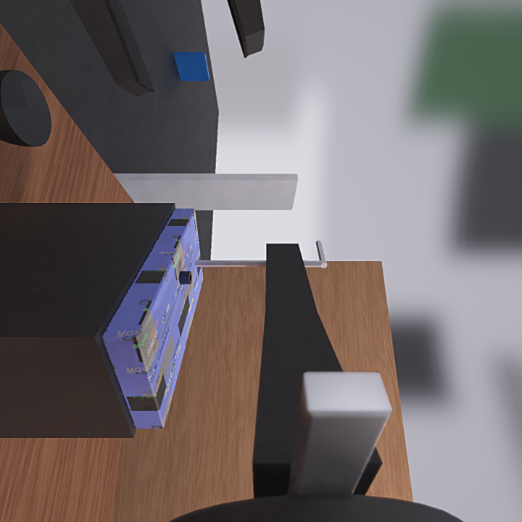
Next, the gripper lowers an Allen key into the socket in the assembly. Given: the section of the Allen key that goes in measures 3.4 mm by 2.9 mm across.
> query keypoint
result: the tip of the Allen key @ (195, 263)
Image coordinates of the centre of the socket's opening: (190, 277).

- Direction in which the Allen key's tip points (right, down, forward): [-1.00, 0.00, 0.05]
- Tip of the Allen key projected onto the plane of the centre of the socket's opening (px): (191, 263)
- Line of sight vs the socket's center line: 78°
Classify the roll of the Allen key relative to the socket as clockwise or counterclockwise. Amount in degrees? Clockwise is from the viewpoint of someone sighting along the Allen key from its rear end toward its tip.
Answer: Hard to tell from this view: somewhere between 31° clockwise and 40° counterclockwise. I'd look again from closer, or from another side.
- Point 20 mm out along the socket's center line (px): (229, 277)
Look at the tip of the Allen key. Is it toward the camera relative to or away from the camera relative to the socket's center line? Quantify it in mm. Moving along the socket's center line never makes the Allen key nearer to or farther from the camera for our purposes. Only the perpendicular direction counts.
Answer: Unclear from this view: somewhere between 5 mm toward and 5 mm away. A closer look or another angle would help.
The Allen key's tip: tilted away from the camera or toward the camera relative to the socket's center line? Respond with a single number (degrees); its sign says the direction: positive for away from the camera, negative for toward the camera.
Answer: 3
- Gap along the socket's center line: 2 mm
